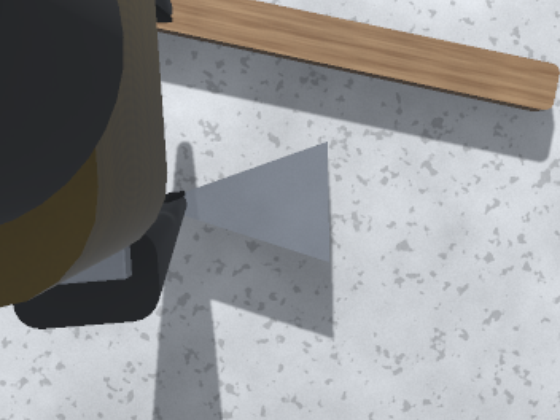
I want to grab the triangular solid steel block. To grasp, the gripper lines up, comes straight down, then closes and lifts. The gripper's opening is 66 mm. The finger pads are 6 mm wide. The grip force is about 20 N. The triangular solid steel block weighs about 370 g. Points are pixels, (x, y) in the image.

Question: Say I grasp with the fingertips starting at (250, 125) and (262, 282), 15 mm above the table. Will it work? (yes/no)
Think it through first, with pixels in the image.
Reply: Way in: clear.
The fingers overlap it by 12 mm from their tips.
Width at the pads: 29 mm
Once gripped, the pads press on it about 20° from head-on.
Weight: about 370 g
Center of mass: (271, 200), 6 mm horizontally from the middle of where it's gripped
The pads can hold that.
Answer: yes
